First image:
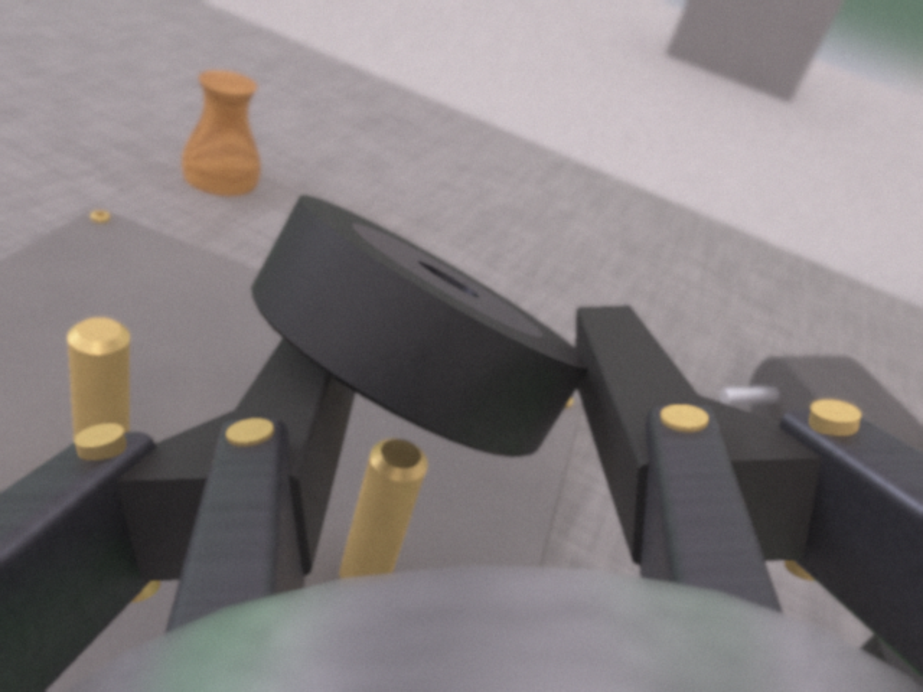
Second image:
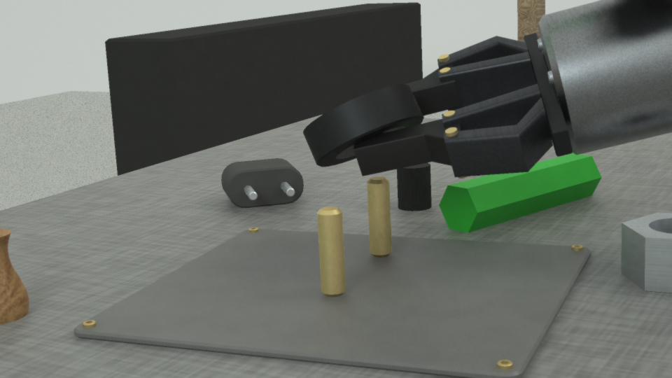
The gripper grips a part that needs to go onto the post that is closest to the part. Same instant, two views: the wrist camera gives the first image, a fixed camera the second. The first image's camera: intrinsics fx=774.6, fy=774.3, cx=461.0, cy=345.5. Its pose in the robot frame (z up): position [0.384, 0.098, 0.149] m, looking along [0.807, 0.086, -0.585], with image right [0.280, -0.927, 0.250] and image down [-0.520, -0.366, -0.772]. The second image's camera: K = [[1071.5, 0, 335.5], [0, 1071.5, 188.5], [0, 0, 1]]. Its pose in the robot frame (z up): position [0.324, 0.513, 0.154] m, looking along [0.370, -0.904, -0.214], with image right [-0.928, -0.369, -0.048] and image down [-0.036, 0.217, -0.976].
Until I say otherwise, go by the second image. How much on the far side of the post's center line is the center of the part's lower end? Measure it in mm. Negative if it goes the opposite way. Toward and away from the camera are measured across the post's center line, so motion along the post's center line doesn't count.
-3.6

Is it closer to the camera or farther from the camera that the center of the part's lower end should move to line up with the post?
farther

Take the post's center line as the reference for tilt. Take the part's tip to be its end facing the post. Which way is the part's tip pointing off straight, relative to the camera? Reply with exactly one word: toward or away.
toward

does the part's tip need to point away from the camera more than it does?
yes

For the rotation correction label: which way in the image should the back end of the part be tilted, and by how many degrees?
Right, 21°

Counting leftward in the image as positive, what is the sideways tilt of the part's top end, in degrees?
21°

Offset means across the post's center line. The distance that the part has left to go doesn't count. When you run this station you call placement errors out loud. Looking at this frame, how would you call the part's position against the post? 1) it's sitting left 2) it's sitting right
1

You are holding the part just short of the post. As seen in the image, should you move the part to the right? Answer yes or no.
Yes
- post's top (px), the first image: [401, 453]
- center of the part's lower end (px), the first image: [398, 366]
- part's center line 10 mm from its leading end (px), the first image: [432, 307]
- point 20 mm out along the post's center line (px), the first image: [430, 354]
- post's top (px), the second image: [377, 178]
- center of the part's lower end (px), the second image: [370, 143]
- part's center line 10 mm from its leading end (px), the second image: [361, 120]
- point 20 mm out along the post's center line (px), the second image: [376, 129]
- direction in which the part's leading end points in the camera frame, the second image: [0.39, 0.91, -0.13]
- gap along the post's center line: 15.2 mm
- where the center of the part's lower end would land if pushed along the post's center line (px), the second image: [372, 180]
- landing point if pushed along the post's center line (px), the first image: [378, 439]

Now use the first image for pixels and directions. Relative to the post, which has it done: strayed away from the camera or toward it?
away

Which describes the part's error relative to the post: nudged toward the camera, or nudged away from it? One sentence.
It's nudged away from the camera.

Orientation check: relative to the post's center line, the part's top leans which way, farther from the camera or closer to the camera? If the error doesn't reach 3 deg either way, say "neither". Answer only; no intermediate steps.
farther
